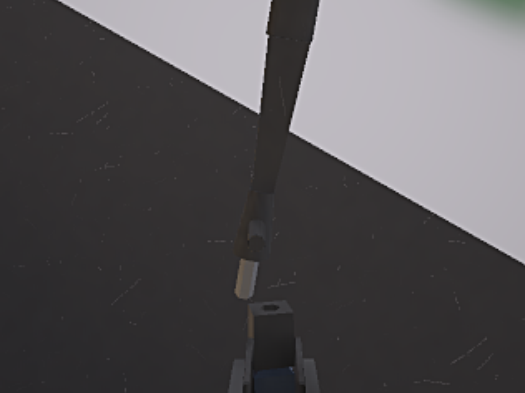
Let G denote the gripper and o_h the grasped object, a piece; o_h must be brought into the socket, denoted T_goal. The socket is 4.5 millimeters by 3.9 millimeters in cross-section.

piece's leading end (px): (243, 294)
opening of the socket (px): (270, 307)
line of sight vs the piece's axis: 60°
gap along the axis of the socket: 3.1 mm
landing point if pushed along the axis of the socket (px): (243, 310)
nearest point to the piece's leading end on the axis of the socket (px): (269, 292)

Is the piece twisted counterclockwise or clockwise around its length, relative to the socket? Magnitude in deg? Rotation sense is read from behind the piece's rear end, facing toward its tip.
Hard to tell from this view: probably between 39° clockwise and 3° counterclockwise. I'd look again from closer, or from another side.

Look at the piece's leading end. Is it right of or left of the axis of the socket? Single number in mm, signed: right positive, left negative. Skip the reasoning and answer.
-5.6

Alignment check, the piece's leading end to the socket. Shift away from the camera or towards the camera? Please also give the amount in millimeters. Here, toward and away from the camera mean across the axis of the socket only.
away, 0.9 mm

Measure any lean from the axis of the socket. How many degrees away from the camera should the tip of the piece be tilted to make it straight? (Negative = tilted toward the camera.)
-13°

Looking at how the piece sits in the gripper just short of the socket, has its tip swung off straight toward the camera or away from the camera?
Its tip has swung 13° away from the camera.

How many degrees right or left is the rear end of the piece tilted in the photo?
11° right.

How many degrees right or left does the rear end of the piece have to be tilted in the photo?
11° left.
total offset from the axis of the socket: 5.7 mm
